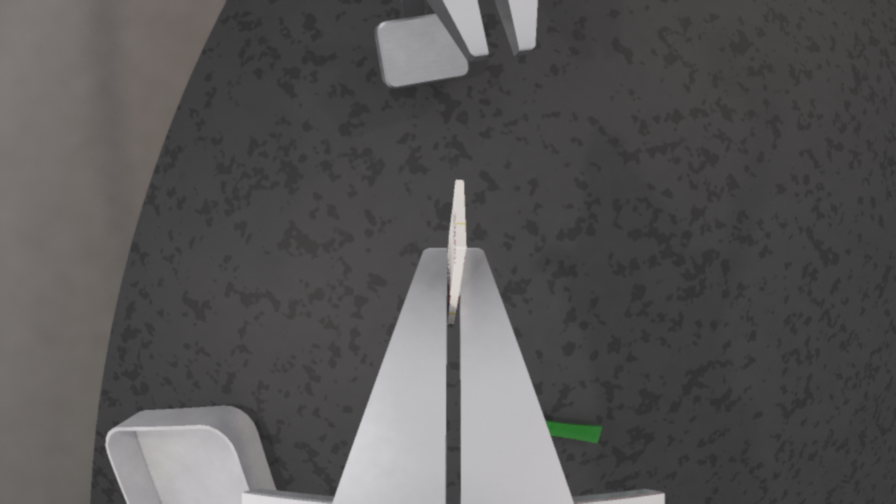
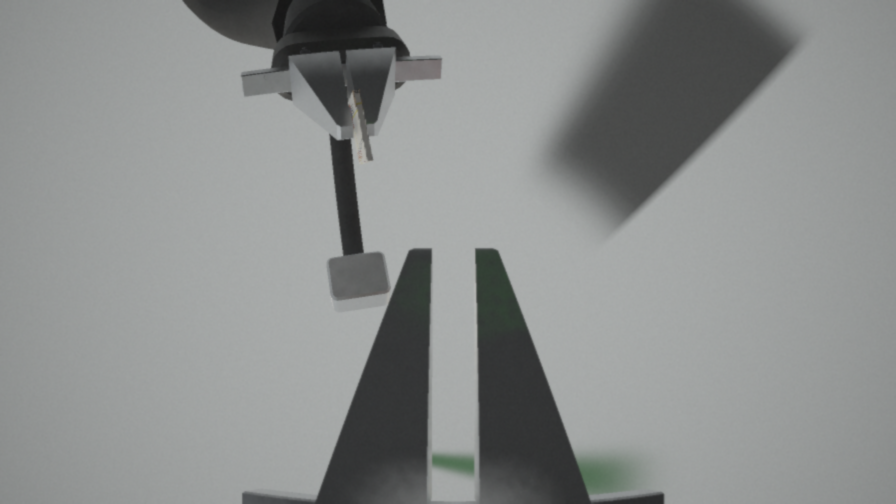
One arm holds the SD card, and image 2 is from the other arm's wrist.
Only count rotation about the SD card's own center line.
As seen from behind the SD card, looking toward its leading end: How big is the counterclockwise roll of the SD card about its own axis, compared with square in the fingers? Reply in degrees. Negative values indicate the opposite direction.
-6
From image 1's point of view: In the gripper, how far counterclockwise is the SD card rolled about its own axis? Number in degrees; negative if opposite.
-6
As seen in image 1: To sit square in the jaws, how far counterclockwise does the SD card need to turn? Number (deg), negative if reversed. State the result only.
6
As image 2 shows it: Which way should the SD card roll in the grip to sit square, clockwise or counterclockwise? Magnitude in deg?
6 deg clockwise
